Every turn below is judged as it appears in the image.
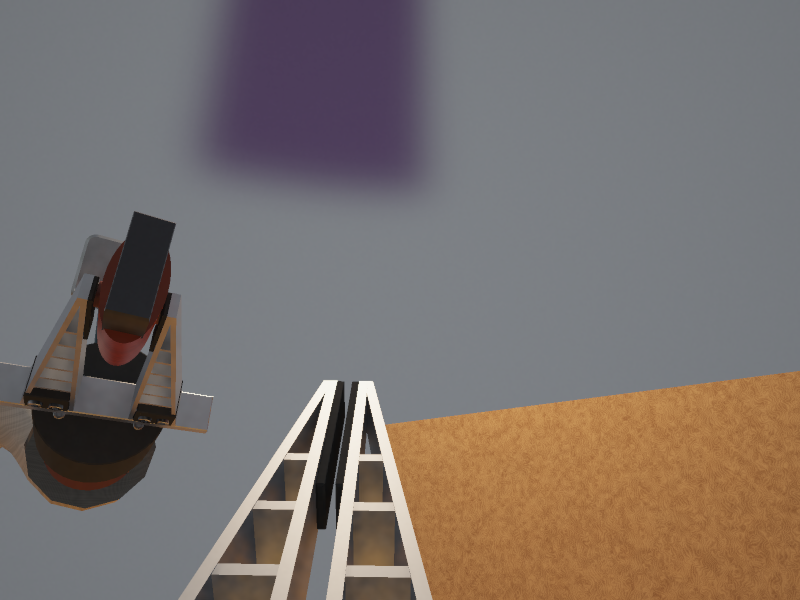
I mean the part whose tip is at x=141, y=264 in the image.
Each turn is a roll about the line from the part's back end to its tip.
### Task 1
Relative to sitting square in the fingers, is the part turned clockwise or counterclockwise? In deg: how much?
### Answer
clockwise, 2 degrees

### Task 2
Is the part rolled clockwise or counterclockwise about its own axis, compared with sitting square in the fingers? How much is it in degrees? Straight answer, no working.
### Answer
clockwise, 2 degrees
